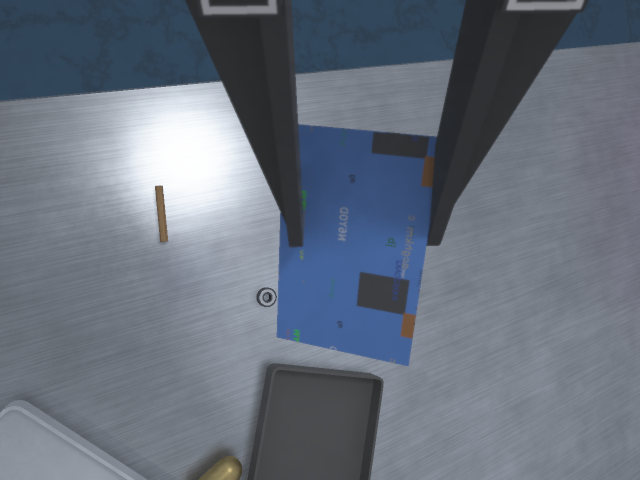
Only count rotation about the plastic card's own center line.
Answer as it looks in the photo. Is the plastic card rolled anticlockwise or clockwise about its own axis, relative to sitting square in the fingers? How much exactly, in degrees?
17 deg clockwise

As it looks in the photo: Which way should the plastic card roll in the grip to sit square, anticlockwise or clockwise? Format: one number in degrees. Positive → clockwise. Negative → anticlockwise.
-17

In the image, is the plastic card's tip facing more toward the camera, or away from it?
away

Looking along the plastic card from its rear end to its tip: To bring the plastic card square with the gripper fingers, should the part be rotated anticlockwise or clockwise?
anticlockwise
